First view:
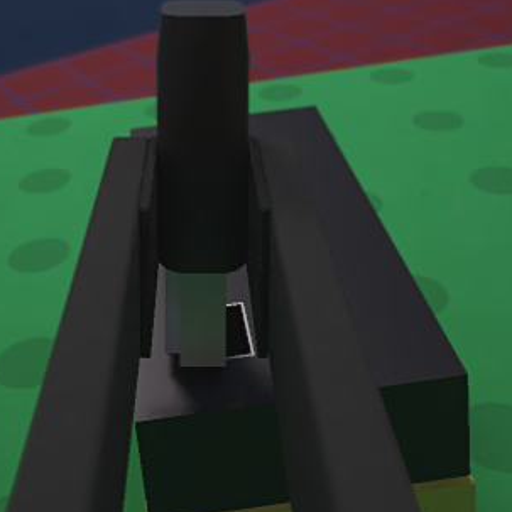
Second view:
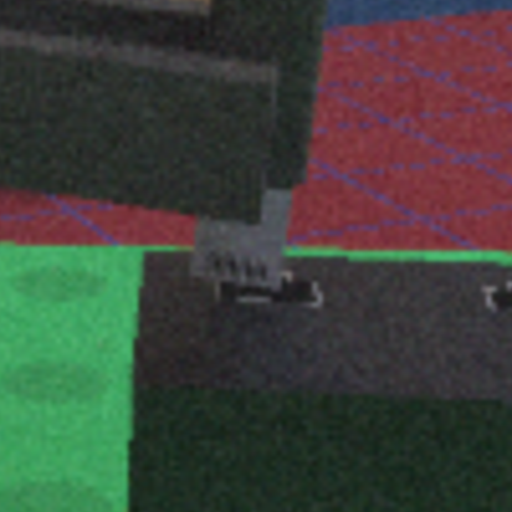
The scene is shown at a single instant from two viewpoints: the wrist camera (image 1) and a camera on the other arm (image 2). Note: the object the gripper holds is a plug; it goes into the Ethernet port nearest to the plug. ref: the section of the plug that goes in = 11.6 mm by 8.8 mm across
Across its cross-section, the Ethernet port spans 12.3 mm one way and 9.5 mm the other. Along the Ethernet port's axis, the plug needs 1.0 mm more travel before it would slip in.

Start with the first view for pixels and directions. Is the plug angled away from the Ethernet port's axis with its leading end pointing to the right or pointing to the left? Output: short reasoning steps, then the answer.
Leading end at (202, 345)
50 mm back along its center line: (202, 18)
If it were straight, that would be at (165, 29)
The difference has a component of 38.3 px to the right
At about 7.24 px/mm, that's 38.3 / 7.24 = 5.3 mm
Its top leans asin(5.3 / 50) = 6° that way, so its leading end points to the left
Answer: left

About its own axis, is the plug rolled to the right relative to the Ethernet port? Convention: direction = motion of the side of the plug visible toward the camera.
no

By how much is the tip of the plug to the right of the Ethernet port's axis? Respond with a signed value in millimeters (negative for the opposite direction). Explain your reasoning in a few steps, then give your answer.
Leading end at (202, 345), Ethernet port at (223, 331)
Gap along the axis ≈ 1.0 mm
Pushed straight in, it lands at (202, 351)
Its miss has a component of 22.1 px to the left
Scale that way ≈ 6.53 px/mm
Offset = 22.1 / 6.53 = 3.4 mm
Answer: -3.4

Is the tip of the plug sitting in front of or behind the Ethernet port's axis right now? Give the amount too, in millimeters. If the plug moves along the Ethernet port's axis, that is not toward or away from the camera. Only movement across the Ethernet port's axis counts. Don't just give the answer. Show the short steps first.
The first view: leading end at (202, 345), Ethernet port at (223, 331)
The second view: leading end at (236, 272), Ethernet port at (267, 291)
Let g be the gap along the axis, d the offset away from the first view's camera, and s the offset to the right in the first view
s ≈ -3.4 mm
In the first view it looks -1.6 mm out along the axis: 0.8 g + 0.6 d + 0.01 s = -1.6
In the second view it looks -4.0 mm across the axis (right is positive): 1.0 d = -4.0
Solving: g = 1.0 mm, d = -4.0 mm
Answer: 4.0 mm in front

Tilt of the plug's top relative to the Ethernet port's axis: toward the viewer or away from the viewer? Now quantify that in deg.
6 degrees away

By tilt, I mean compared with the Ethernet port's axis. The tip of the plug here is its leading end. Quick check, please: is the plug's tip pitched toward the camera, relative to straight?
Yes
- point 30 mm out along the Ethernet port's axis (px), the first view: (204, 155)
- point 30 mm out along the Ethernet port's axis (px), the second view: (270, 64)
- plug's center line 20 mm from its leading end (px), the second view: (253, 130)
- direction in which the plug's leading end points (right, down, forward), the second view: [-0.08, 0.96, 0.26]
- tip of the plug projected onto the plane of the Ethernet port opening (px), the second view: (236, 280)

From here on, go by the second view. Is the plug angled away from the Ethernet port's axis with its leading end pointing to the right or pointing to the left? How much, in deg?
6 degrees left

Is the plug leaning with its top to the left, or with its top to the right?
Top to the right
